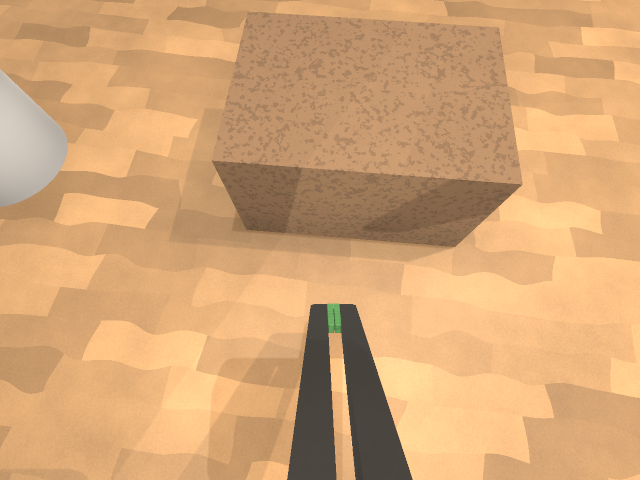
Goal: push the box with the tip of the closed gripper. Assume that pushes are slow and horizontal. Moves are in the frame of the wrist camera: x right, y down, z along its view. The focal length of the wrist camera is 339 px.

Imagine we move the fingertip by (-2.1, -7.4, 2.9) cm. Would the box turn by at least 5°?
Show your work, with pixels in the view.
The push goes from (333, 307) to (288, 146).
In the view, it goes mostly up.
The center of mass is at (359, 138). Projected to the push's height, it's at (360, 134).
The push's line passes left of the center of mass.
Pushing up, left of the center of mass, turns it clockwise.
Answer: Yes.

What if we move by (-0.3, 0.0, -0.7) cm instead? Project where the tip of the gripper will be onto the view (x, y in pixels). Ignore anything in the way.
(327, 311)

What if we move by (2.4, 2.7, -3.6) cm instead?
(418, 419)

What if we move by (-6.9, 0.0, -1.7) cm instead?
(141, 316)

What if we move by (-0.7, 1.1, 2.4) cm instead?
(316, 320)

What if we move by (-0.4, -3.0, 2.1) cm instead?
(322, 234)

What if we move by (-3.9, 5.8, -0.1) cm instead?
(237, 451)

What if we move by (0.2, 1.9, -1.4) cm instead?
(339, 367)

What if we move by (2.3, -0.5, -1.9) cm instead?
(401, 303)
